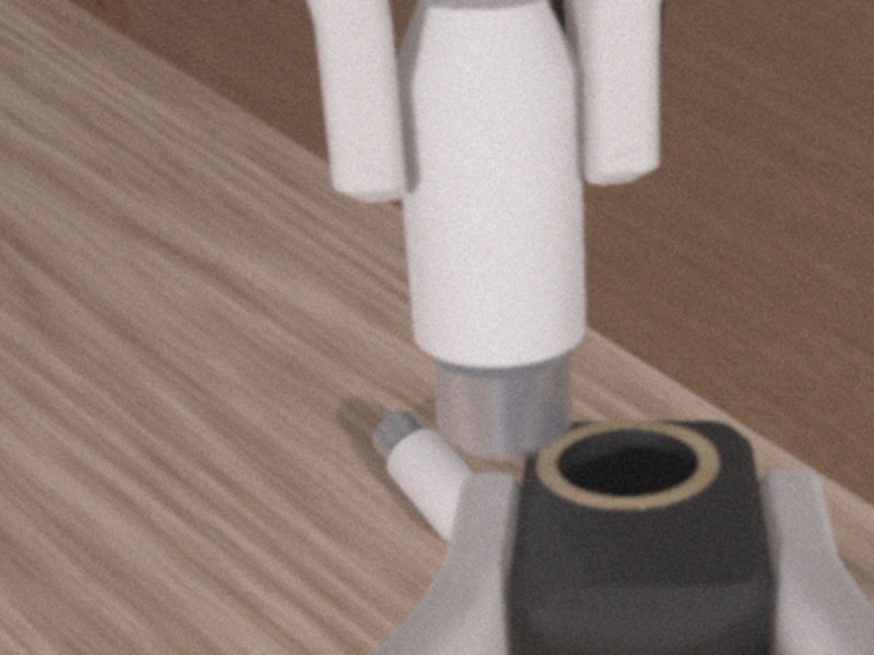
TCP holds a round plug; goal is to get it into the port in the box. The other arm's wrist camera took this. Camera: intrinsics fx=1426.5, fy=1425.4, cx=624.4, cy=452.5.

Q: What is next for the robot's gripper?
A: Move the round plug 1.41 cm right and 0.67 cm closer to the camera. Then push it straight in.

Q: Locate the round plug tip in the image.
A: [506, 438]

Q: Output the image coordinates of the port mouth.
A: [627, 461]

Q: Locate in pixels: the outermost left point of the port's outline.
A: [555, 464]

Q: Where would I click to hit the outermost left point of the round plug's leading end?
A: [459, 439]

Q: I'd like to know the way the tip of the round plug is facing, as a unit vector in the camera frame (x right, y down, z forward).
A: [0.01, 0.88, 0.48]

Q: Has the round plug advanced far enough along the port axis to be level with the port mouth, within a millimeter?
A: Yes

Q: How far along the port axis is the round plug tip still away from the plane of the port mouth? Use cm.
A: 0.02 cm

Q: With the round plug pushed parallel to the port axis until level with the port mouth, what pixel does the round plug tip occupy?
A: [506, 439]

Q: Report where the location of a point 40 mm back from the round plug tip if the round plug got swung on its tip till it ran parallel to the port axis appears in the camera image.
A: [484, 103]
